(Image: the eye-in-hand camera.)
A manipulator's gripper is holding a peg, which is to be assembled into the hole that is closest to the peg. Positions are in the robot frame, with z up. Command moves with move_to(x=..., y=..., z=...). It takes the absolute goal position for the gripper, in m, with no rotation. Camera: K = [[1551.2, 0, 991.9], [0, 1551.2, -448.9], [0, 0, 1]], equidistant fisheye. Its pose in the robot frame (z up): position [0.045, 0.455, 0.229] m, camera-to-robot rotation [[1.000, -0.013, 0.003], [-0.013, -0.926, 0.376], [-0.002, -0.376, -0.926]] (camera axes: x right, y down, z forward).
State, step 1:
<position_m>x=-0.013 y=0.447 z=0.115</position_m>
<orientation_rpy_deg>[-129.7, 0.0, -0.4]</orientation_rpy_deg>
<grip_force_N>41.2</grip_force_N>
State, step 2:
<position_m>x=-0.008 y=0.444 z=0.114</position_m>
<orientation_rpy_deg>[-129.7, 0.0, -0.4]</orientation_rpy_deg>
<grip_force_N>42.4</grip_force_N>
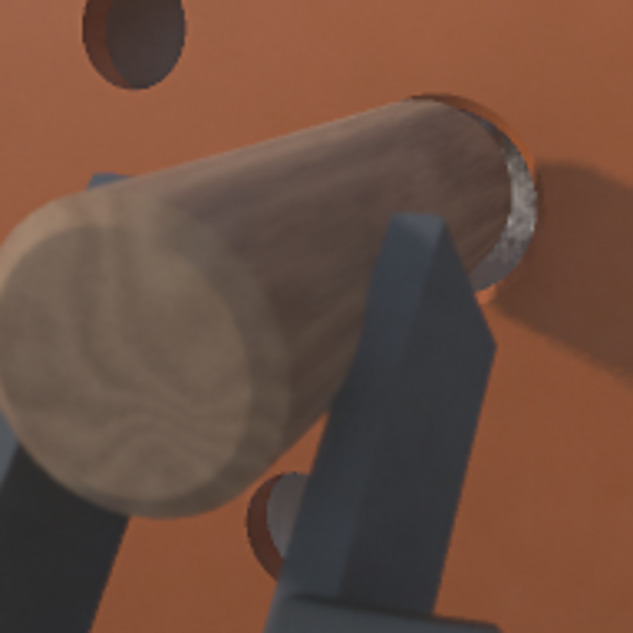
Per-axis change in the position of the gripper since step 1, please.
x=0.005 y=-0.003 z=-0.001
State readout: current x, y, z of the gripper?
x=-0.008 y=0.444 z=0.114
